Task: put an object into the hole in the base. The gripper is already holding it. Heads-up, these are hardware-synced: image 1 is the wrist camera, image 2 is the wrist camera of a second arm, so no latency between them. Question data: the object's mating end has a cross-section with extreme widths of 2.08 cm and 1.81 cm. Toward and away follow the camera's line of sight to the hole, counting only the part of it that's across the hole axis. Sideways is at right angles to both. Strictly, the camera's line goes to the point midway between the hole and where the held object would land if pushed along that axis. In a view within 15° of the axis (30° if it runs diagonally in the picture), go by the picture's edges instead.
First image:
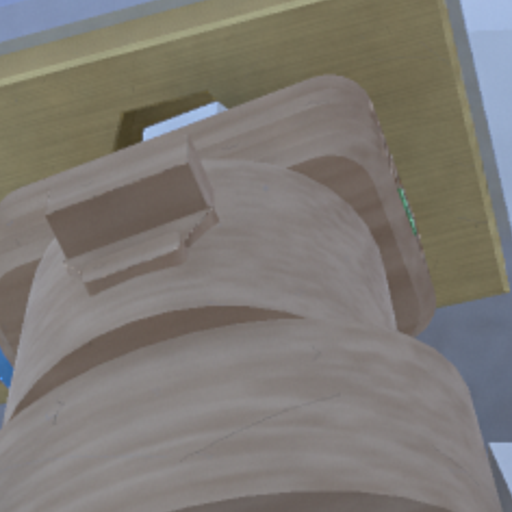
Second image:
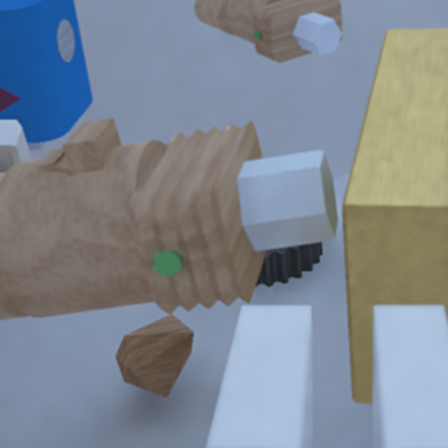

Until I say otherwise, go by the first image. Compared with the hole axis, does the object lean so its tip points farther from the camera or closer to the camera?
closer
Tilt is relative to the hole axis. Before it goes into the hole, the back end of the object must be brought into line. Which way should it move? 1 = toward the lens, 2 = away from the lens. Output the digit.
1
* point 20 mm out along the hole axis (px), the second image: (280, 191)
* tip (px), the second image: (329, 194)
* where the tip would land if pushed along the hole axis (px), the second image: (364, 195)
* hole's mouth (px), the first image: (185, 174)
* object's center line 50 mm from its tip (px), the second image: (119, 225)
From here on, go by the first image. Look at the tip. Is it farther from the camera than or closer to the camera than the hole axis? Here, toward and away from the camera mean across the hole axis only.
closer
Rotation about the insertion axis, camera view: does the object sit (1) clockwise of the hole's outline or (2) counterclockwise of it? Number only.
2
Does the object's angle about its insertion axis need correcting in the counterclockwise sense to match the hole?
No.
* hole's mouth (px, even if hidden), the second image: (366, 192)
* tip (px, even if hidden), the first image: (206, 170)
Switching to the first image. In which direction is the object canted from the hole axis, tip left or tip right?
left
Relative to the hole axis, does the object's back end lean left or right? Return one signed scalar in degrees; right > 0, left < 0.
+8.5
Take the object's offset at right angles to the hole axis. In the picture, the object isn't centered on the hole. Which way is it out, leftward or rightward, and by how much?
Rightward, 2.4 mm
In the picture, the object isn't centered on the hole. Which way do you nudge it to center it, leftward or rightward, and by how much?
Leftward, 2.4 mm
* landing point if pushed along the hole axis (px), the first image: (212, 153)
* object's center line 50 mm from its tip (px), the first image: (206, 360)
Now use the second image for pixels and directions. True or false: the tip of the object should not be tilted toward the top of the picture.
True
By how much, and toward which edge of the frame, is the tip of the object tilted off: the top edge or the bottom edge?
9.5° toward the top edge
